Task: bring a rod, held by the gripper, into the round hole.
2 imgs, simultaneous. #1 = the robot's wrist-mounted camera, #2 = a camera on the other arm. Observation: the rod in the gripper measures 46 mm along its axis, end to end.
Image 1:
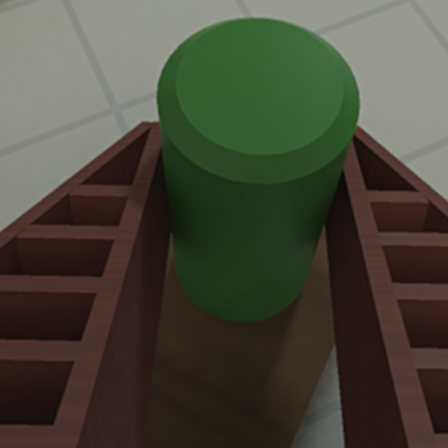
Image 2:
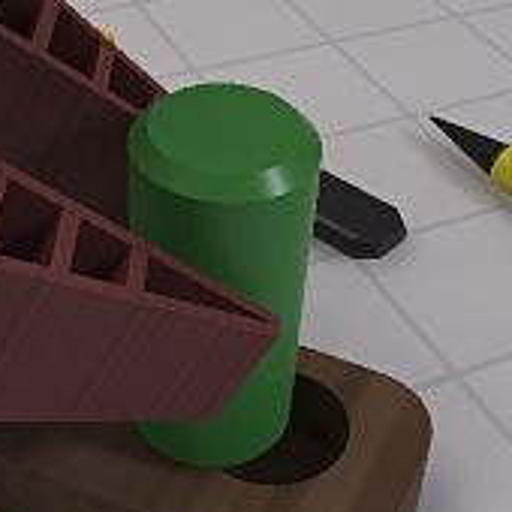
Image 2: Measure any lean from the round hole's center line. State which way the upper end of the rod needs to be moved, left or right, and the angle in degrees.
Left, 2 degrees
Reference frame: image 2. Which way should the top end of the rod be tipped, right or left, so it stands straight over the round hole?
It should be tipped left.
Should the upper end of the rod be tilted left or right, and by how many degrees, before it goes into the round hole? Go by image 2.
Left, 2 degrees
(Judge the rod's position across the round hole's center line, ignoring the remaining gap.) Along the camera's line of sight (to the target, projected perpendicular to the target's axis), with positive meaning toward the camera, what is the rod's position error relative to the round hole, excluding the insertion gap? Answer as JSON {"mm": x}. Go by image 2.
{"mm": -0.7}
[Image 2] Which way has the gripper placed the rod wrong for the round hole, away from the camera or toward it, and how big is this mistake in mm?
Away from the camera, 0.7 mm.
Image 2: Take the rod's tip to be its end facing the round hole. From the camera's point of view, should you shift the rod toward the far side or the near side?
The near side
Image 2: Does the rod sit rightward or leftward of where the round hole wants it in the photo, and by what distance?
Leftward, 8.1 mm
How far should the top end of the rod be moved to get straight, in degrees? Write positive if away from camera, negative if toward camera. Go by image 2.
+2°
